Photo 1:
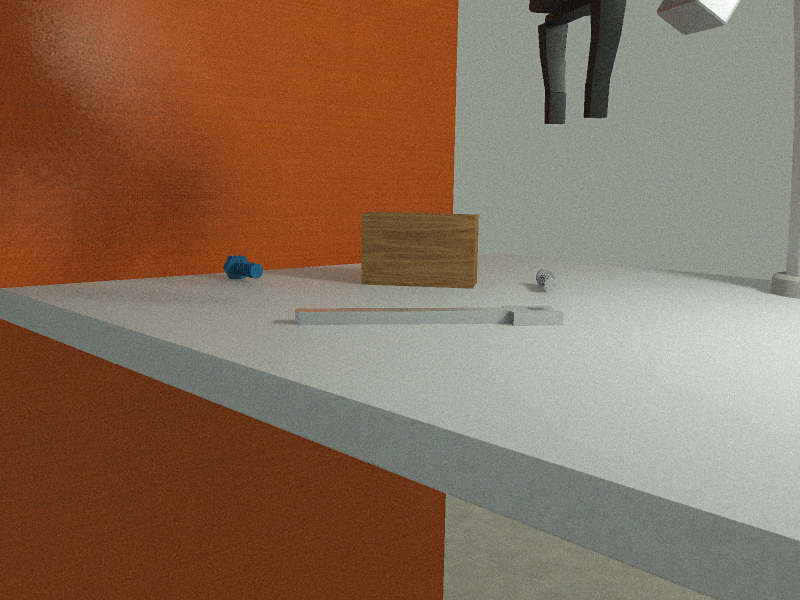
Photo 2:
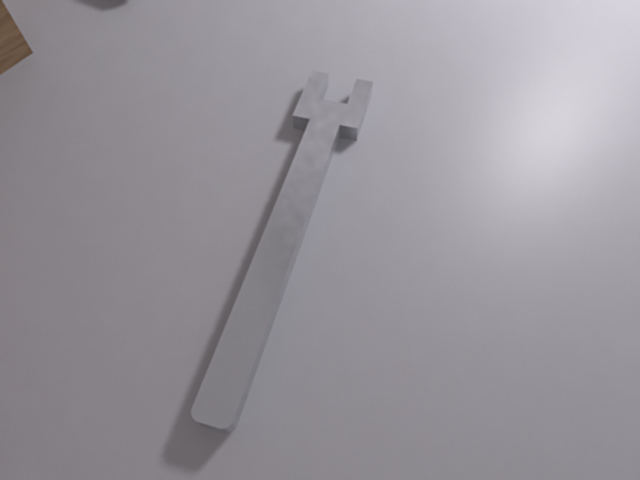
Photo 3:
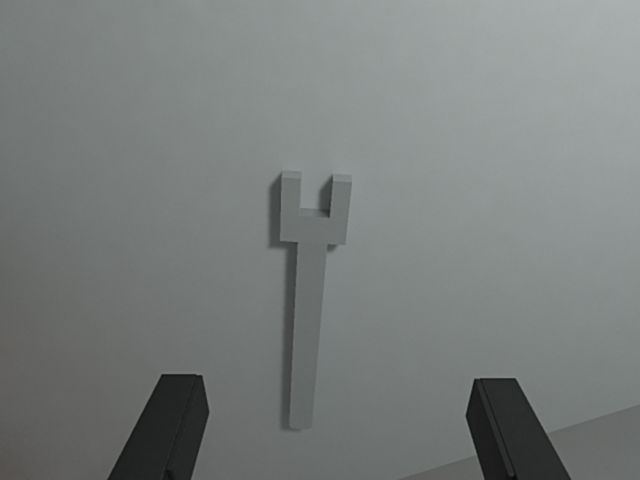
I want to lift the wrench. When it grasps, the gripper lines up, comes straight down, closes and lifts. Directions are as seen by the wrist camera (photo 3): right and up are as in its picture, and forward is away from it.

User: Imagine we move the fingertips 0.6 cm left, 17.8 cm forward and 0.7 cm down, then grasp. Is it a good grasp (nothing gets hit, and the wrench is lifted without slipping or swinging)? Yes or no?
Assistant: Yes

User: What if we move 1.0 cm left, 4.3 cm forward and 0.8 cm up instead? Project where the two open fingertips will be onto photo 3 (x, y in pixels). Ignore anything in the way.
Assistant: (207, 329) and (397, 331)

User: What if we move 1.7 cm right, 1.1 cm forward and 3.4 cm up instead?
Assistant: (277, 257) and (516, 259)
